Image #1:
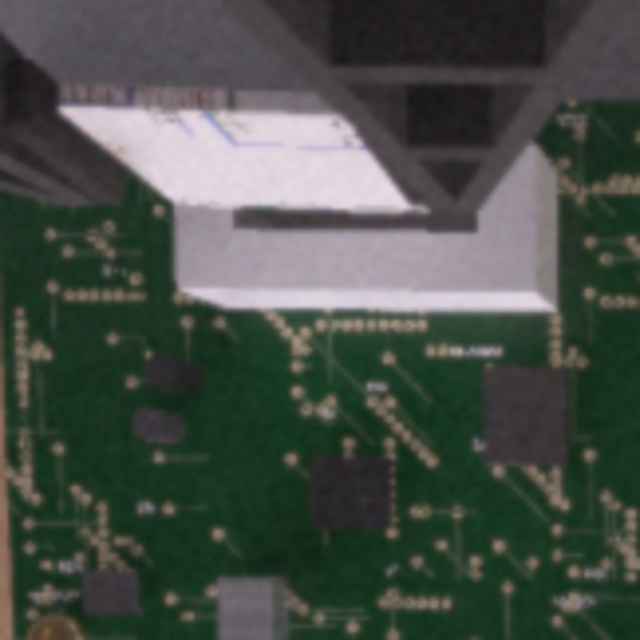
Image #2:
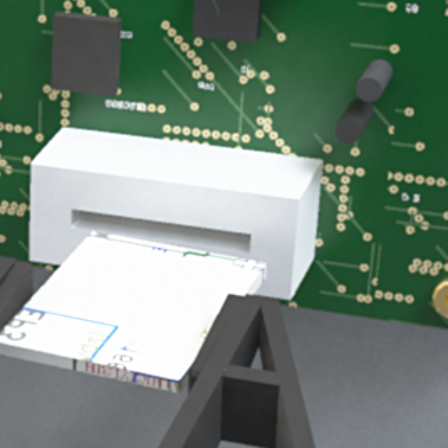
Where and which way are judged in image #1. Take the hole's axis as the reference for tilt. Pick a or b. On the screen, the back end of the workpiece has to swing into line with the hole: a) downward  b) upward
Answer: a
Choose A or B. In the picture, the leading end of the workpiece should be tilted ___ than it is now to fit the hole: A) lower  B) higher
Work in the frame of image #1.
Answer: B
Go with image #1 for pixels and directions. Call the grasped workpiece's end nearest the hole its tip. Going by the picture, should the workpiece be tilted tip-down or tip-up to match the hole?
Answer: tip-up
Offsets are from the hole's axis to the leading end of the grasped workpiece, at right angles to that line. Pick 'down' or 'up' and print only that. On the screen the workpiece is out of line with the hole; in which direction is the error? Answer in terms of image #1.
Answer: up
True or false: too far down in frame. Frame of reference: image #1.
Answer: False
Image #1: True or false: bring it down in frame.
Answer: True
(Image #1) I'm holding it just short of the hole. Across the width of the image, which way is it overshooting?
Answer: To the left.
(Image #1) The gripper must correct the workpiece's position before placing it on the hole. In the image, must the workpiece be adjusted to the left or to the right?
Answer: To the right
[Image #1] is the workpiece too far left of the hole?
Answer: yes
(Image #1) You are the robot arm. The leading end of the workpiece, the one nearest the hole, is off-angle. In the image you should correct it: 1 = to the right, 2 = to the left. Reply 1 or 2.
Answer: 1
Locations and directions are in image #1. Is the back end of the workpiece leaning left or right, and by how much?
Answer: Right, 5°
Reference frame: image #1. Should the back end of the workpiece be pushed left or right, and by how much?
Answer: Left, 5°
